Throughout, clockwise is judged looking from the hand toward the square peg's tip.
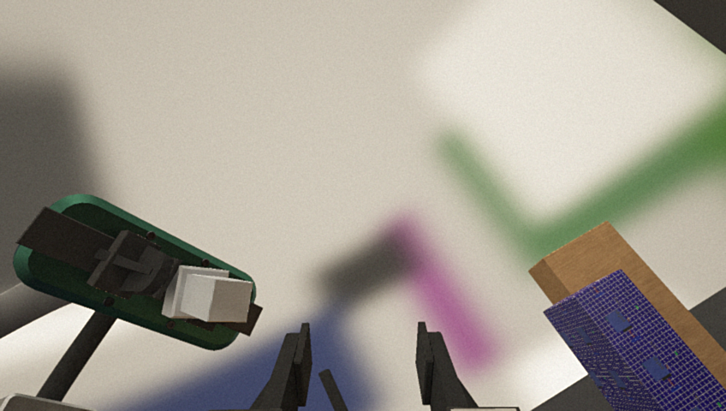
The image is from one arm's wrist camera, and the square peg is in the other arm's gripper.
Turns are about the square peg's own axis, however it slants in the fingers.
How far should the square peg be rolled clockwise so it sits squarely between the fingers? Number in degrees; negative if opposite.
-19

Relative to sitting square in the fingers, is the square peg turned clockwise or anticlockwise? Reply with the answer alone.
clockwise
